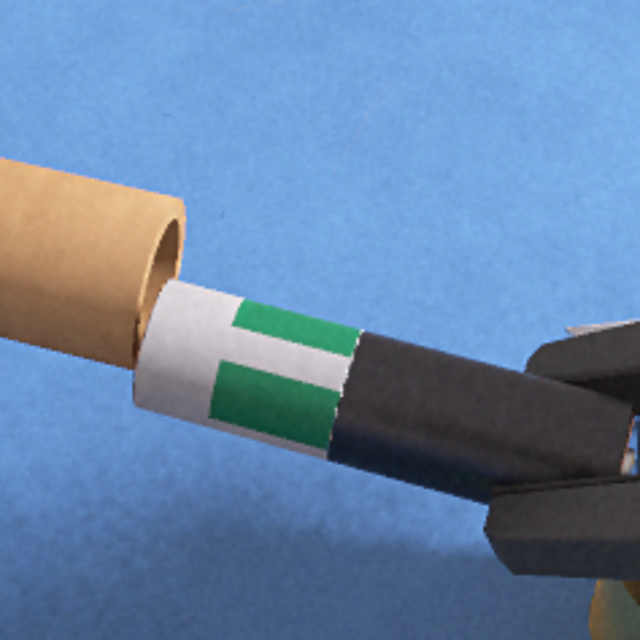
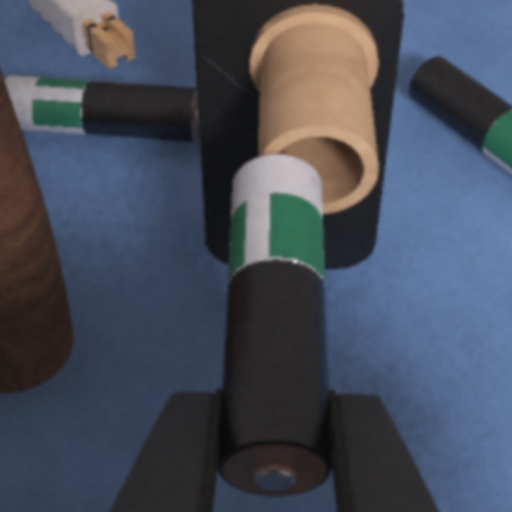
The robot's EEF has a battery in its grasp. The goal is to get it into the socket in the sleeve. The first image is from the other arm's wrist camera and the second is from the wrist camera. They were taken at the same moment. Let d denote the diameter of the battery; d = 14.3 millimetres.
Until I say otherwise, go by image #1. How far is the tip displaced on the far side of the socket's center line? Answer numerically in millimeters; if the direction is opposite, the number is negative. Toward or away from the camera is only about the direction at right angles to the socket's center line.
-3
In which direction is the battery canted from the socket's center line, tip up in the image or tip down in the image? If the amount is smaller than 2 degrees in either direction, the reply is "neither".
neither
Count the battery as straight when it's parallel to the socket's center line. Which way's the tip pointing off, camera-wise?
Toward the camera.
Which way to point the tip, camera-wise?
Away from the camera.
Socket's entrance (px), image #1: [159, 285]
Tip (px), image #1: [150, 342]
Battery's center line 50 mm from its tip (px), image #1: [617, 469]
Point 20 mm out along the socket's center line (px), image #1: [339, 328]
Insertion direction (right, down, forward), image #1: [-0.94, -0.24, 0.23]
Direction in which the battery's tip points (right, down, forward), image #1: [-0.94, -0.26, 0.21]
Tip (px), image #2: [277, 184]
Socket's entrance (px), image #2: [318, 171]
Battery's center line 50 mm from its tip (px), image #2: [274, 472]
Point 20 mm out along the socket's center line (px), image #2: [321, 264]
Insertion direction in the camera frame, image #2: [0.01, -0.68, 0.73]
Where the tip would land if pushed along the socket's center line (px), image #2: [277, 180]
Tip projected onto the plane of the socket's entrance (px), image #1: [141, 340]
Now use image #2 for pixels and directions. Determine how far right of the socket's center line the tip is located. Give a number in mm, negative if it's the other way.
-7
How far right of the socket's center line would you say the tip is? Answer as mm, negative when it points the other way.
-7
